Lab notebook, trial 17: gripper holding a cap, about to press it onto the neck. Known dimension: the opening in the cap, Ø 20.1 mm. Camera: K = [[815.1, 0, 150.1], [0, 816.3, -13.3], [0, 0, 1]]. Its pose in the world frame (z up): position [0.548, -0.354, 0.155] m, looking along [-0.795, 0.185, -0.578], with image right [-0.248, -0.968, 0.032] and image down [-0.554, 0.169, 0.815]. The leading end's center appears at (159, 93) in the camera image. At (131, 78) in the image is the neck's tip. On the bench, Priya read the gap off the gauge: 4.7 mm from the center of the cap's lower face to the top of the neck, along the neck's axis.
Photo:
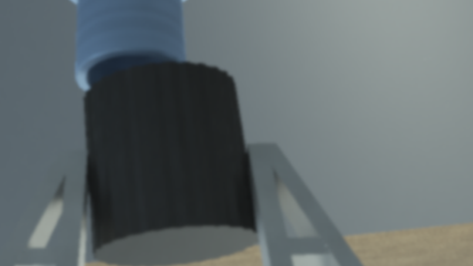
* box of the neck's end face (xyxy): [75, 49, 187, 104]
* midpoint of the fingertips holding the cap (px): (167, 158)
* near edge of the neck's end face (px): (129, 49)
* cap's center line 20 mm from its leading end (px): (174, 222)
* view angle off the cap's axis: 67.5°
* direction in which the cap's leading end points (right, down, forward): [-0.10, -0.86, 0.50]
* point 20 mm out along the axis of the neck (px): (134, 196)
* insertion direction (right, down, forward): [-0.03, -0.82, 0.58]
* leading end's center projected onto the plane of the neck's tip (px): (158, 67)
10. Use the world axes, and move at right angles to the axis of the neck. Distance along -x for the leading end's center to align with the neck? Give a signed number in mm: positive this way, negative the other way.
2.0
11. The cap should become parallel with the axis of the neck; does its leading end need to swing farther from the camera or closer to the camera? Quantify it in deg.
farther, 5.3°
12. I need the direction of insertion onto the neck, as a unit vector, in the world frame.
[0.00, 0.00, -1.00]
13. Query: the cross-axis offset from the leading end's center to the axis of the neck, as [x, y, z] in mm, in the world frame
[-2.0, 5.0, 0.0]
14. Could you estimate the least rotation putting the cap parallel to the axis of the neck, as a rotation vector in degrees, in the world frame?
[-2, 6, 0]
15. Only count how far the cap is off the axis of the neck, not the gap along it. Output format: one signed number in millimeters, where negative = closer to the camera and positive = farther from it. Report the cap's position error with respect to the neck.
-3.2
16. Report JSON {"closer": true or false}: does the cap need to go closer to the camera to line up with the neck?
{"closer": false}
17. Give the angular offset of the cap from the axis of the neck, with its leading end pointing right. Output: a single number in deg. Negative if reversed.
-3.7
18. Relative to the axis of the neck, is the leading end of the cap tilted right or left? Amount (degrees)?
left, 3.7°
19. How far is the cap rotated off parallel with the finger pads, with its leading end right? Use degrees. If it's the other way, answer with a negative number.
-3.7
